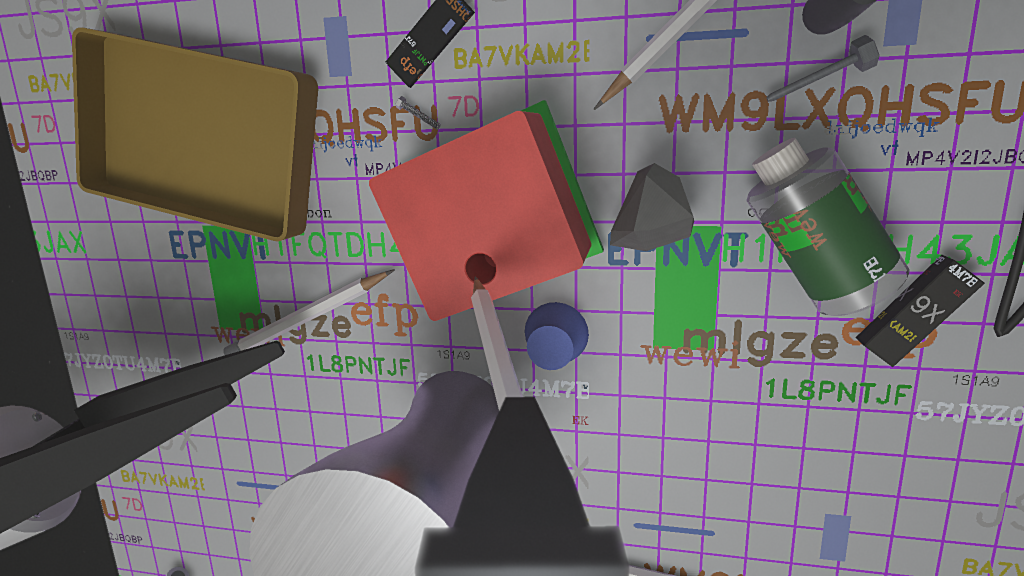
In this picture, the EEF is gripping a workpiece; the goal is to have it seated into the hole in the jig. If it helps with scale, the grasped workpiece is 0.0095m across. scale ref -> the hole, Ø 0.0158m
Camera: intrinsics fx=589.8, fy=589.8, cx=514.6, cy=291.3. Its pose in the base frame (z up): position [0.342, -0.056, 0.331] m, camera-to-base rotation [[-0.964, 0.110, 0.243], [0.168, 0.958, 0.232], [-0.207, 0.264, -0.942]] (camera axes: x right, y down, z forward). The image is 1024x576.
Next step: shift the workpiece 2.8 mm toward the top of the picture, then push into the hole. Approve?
Not yet. Swing the workpiece's back end 22° to the left and 10° toward the top of the picture, pivoting on its leading end. Then make that move, and slide it straight in.
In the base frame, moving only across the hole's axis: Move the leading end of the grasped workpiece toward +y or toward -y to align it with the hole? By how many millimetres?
-y, 2.6 mm
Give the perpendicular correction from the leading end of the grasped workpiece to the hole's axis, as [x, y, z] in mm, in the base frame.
[-1.3, -2.6, 0.0]
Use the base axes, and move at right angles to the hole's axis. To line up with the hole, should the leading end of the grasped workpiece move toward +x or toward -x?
-x
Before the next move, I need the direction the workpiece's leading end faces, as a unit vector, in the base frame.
[0.34, -0.23, -0.91]
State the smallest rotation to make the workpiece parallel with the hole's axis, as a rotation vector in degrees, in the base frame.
[14, 20, 0]
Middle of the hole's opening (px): [480, 269]
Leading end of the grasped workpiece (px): [475, 277]
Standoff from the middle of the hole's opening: 6.3 mm
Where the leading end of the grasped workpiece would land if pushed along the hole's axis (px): [478, 274]
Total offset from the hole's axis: 2.9 mm
